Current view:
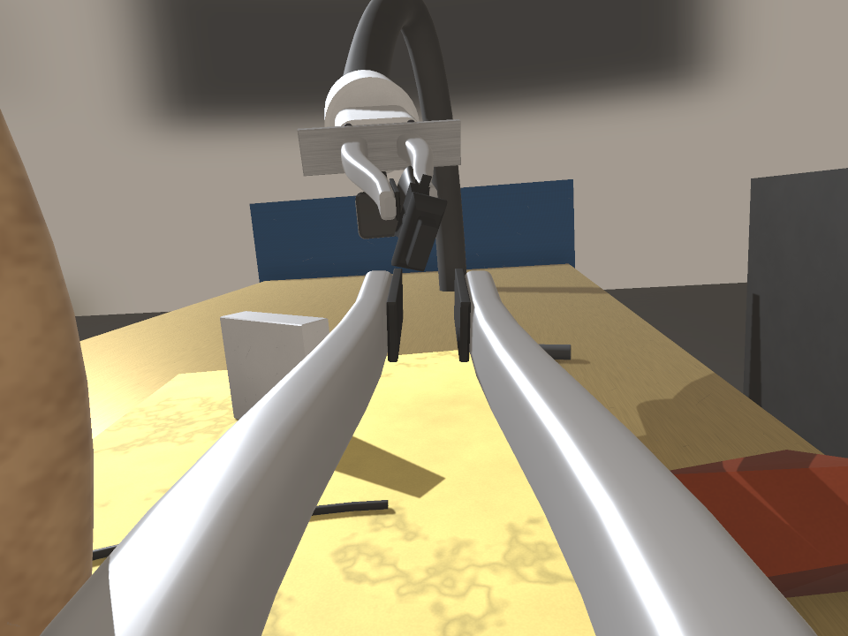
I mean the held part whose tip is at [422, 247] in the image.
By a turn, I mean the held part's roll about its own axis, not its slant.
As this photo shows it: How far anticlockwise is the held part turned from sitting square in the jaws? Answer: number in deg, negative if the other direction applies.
-18.2
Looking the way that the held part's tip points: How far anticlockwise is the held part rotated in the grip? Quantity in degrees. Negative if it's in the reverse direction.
18.2
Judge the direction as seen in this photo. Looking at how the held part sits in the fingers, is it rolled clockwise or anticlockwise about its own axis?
clockwise
